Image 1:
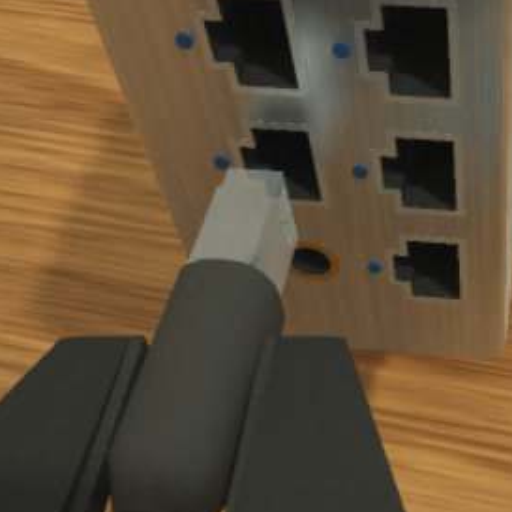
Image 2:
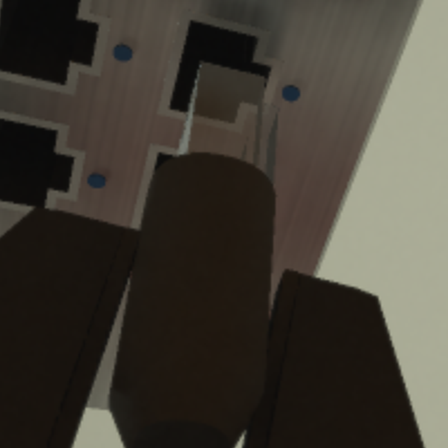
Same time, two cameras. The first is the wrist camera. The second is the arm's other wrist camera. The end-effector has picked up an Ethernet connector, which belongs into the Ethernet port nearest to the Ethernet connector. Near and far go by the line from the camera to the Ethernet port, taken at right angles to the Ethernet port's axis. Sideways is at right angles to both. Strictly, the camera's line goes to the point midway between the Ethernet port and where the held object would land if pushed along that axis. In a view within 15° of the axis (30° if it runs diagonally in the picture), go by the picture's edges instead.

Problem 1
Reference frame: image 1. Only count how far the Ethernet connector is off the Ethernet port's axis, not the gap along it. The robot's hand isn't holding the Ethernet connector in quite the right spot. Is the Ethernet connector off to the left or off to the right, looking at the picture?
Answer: It's off to the left.

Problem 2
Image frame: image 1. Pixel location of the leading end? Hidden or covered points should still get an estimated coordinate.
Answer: (265, 202)

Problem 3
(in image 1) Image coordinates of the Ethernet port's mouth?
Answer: (287, 165)

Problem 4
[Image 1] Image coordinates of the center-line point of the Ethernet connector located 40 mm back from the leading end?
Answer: (167, 490)

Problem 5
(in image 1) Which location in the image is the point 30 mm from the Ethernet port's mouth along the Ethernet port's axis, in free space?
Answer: (224, 355)

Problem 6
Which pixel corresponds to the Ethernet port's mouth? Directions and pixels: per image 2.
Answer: (213, 73)

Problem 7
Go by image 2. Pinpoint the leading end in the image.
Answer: (221, 110)

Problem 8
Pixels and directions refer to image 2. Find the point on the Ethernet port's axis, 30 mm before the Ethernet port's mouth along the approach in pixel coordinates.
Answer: (187, 264)

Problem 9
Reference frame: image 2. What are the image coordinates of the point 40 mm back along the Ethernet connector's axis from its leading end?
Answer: (185, 408)

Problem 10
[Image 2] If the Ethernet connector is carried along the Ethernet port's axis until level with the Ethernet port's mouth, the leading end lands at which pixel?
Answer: (225, 75)

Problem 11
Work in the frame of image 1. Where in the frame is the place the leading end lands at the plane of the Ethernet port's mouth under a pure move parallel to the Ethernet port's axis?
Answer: (277, 166)

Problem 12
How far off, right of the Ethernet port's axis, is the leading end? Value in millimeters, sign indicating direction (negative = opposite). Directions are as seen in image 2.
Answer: 1.4

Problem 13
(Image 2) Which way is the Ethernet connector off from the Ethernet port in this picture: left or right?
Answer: right
